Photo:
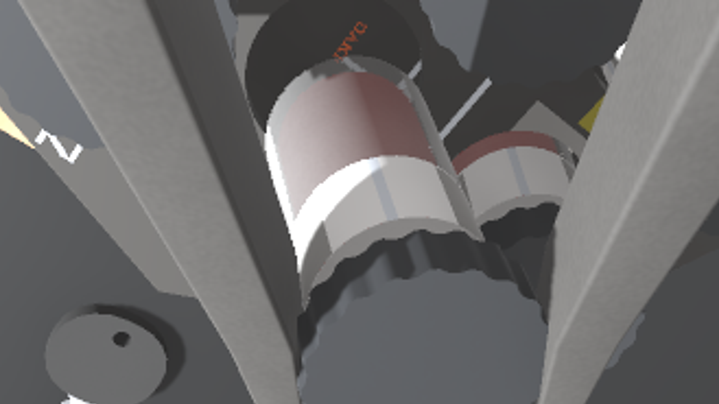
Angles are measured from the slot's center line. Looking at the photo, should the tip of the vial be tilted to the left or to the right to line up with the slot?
To the right.

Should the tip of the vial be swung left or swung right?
It should be swung right.

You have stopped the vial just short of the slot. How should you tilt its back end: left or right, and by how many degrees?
Left, 5°

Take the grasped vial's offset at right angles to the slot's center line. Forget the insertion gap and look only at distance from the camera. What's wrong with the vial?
Too far from the camera.

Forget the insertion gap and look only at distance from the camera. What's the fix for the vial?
Move it toward the camera.

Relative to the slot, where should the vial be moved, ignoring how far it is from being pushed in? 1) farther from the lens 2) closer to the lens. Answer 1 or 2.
2

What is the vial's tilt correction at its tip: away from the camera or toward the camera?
The tip needs 2° away from the camera.
